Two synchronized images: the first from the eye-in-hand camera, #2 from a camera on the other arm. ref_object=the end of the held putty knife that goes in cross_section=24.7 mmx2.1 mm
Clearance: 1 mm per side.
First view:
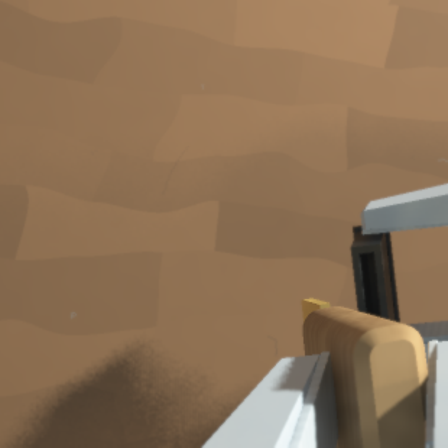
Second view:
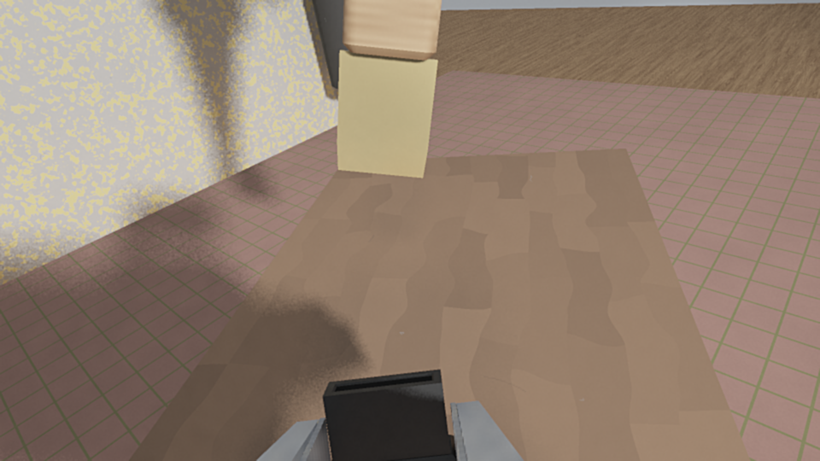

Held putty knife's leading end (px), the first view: (308, 350)
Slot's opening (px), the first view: (371, 296)
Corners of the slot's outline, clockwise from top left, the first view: (359, 254), (372, 253), (382, 338), (369, 339)
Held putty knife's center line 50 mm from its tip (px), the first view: (349, 377)
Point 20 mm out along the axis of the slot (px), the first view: (365, 318)
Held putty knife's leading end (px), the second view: (380, 173)
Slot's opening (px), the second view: (383, 382)
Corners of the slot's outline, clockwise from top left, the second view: (336, 384), (431, 373), (432, 379), (333, 391)
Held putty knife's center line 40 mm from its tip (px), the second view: (391, 18)
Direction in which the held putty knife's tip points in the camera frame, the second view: [-0.10, 0.90, 0.42]
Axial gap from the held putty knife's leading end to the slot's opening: 56.7 mm
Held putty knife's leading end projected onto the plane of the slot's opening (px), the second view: (406, 366)
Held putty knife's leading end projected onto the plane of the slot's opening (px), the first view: (337, 280)
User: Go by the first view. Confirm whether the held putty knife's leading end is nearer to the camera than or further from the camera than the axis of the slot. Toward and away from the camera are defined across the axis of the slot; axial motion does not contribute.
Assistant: Nearer
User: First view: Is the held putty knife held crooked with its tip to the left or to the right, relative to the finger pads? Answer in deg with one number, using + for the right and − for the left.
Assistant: -19
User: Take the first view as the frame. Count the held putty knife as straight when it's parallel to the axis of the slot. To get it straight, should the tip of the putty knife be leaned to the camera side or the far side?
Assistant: Lean it 20° to the camera side.
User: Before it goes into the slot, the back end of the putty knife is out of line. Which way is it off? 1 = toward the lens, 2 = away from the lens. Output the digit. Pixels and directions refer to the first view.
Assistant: 1
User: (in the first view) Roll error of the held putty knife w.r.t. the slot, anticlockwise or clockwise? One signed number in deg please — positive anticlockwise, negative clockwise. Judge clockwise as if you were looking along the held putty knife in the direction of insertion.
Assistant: 0
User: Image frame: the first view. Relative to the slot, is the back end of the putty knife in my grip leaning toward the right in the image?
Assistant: Yes
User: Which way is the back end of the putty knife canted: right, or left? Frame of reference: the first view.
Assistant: It's canted right.
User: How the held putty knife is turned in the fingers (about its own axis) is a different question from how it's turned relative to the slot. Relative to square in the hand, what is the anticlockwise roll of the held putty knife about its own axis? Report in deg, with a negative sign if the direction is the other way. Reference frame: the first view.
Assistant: 2
